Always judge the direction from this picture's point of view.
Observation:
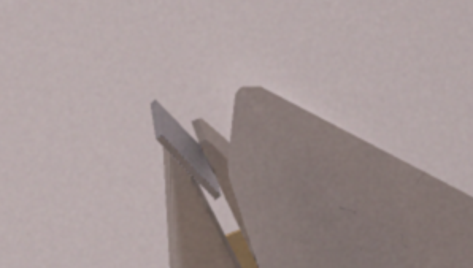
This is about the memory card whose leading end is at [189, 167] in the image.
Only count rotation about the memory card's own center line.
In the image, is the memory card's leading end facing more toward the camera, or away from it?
toward

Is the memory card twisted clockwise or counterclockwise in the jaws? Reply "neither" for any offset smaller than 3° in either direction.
counterclockwise
